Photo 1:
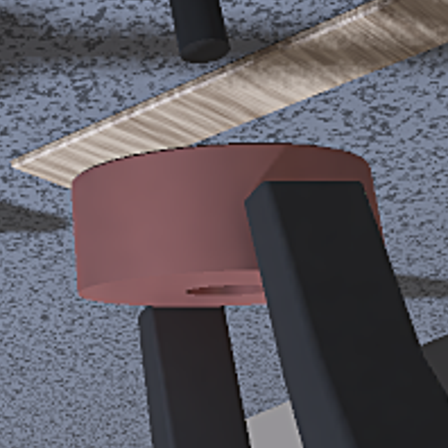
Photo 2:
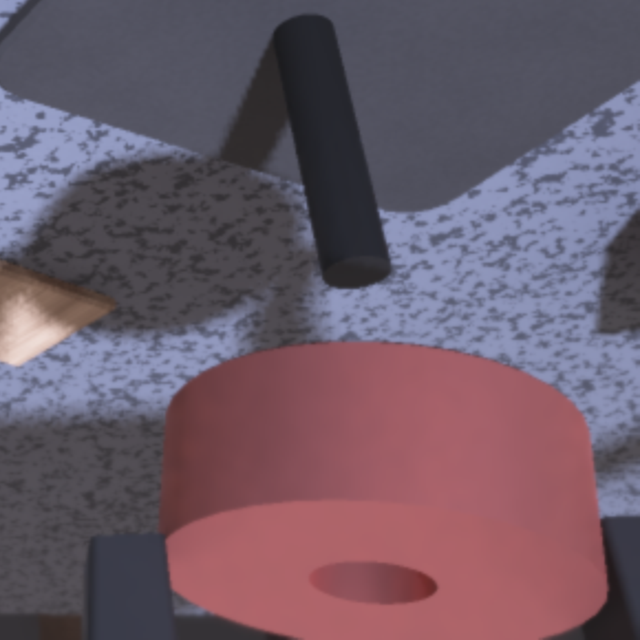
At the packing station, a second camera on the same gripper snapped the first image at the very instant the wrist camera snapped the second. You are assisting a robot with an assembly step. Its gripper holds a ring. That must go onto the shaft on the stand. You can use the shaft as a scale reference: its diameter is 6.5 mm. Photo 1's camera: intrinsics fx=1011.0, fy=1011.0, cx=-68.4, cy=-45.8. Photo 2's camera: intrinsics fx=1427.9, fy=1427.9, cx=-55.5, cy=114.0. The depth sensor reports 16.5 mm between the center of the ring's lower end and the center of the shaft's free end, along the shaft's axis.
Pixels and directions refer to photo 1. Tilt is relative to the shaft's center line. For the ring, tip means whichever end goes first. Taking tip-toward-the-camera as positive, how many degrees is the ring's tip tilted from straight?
9 degrees
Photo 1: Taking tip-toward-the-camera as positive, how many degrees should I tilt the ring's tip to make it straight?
-9 degrees
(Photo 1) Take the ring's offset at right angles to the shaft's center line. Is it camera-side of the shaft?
No.
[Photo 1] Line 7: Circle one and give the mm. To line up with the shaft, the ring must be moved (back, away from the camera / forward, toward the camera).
Forward, toward the camera, 1.8 mm
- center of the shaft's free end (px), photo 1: (205, 51)
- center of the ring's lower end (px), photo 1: (215, 178)
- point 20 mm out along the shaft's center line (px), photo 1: (236, 197)
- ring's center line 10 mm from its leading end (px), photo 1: (226, 262)
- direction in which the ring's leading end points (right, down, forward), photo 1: [-0.01, -0.91, 0.42]
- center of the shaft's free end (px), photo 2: (357, 273)
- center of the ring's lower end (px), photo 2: (369, 433)
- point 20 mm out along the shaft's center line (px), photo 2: (402, 475)
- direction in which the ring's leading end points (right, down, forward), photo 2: [0.15, -0.81, 0.57]
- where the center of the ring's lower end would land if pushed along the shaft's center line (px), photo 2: (333, 268)
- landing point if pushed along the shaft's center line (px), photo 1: (191, 60)
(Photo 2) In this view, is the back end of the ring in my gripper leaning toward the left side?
Yes
